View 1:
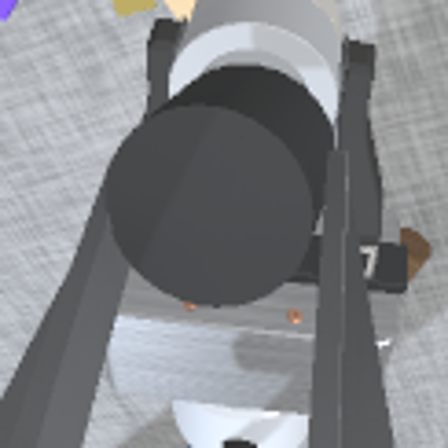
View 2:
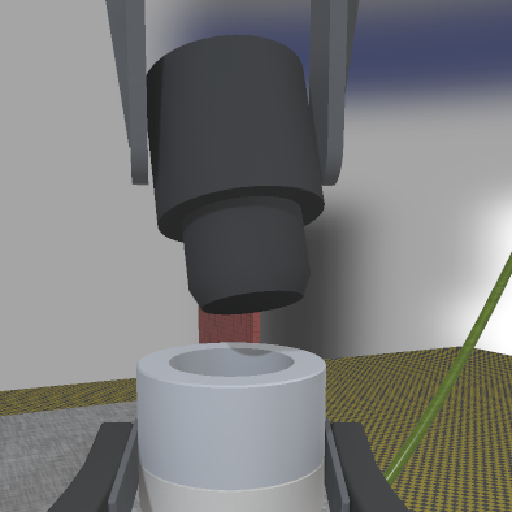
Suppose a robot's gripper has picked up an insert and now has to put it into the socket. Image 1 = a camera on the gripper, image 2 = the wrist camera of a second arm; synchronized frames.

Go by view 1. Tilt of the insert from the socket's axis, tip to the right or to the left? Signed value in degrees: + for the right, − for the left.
9

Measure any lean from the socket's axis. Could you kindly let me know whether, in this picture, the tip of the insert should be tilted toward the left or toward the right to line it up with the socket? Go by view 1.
The tip should be tilted toward the left.

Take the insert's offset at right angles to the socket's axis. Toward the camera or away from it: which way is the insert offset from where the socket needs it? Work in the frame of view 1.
Toward

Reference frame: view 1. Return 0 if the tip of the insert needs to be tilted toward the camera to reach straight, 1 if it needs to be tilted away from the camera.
0

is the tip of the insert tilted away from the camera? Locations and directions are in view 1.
yes
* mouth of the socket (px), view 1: [252, 97]
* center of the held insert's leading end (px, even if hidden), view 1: [266, 126]
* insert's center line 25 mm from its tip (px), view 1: [241, 160]
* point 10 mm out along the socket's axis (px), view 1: [247, 122]
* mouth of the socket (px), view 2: [231, 360]
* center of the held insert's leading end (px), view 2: [252, 303]
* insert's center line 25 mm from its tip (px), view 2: [238, 195]
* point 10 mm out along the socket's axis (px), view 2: [231, 315]
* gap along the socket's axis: 12.4 mm
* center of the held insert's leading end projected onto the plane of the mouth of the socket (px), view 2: [252, 359]
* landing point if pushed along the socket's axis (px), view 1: [271, 95]

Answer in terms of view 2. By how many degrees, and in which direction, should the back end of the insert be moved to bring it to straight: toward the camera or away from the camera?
20°, toward the camera
